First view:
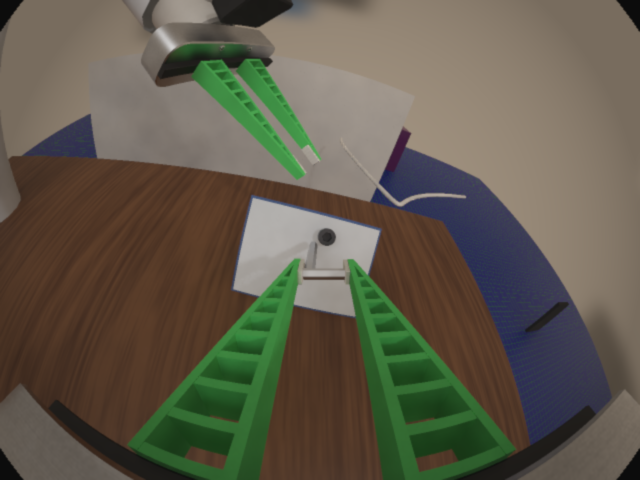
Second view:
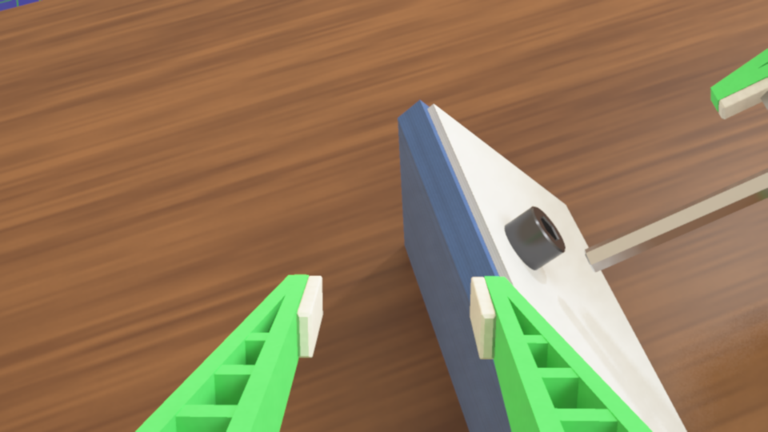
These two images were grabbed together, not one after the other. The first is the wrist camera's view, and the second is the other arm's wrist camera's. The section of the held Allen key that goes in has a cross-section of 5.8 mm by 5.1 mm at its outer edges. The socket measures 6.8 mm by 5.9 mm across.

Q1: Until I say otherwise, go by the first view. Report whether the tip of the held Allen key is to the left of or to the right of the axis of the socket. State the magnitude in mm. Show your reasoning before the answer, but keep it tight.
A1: Tip at (313, 244), socket at (327, 237)
Gap along the axis ≈ 2.5 mm
Pushed straight in, it lands at (313, 244)
Its miss has a component of 14.0 px to the left
Scale that way ≈ 1.39 px/mm
Offset = 14.0 / 1.39 = 10.1 mm
So: left, 10.1 mm
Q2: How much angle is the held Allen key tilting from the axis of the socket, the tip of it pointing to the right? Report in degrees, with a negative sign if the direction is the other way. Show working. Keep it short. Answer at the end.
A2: Tip at (313, 244)
50 mm back along its center line: (309, 273)
If it were straight, that would be at (319, 255)
The difference has a component of 10.7 px to the left
At about 2.0 px/mm, that's 10.7 / 2.0 = 5.4 mm
Its back end leans asin(5.4 / 50) = 6° that way, so its tip points to the right
So: 6
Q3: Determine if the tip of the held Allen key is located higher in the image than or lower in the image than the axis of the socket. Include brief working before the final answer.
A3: Tip at (313, 244), socket at (327, 237)
Gap along the axis ≈ 2.5 mm
Pushed straight in, it lands at (313, 244)
Its miss has a component of 7.1 px toward the bottom of the picture
Scale that way ≈ 1.39 px/mm
Offset = 7.1 / 1.39 = 5.1 mm
So: lower
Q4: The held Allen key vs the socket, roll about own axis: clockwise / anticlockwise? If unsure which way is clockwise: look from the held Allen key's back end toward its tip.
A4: anticlockwise
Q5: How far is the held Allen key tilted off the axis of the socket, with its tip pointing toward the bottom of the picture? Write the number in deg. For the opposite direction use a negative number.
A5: -11
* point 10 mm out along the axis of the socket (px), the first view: (329, 238)
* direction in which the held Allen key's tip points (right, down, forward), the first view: [0.02, -0.27, 0.96]
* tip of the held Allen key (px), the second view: (588, 261)
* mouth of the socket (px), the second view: (549, 228)
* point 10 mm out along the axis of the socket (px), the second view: (586, 203)
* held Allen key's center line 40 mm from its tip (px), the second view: (765, 184)
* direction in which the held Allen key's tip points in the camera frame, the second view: [-0.86, 0.43, 0.27]
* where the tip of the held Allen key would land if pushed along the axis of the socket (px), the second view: (579, 267)
